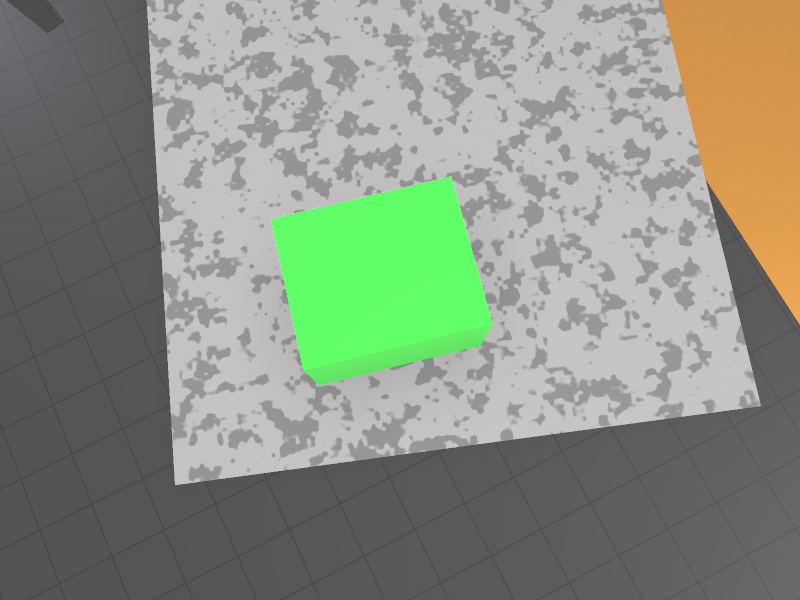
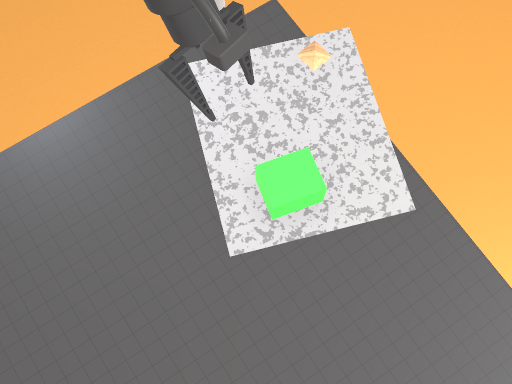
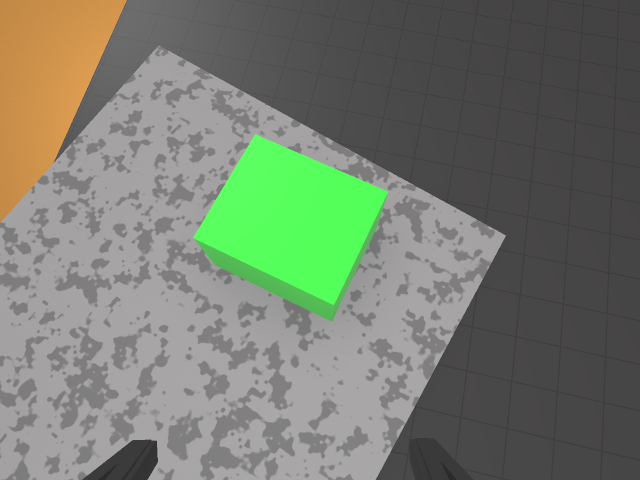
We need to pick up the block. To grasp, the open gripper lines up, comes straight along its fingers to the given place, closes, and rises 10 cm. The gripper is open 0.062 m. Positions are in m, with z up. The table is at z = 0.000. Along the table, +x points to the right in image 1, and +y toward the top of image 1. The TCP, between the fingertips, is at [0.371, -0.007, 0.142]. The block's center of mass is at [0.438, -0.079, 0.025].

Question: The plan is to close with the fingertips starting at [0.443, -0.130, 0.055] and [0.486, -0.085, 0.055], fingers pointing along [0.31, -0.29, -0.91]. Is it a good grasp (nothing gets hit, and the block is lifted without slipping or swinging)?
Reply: No.
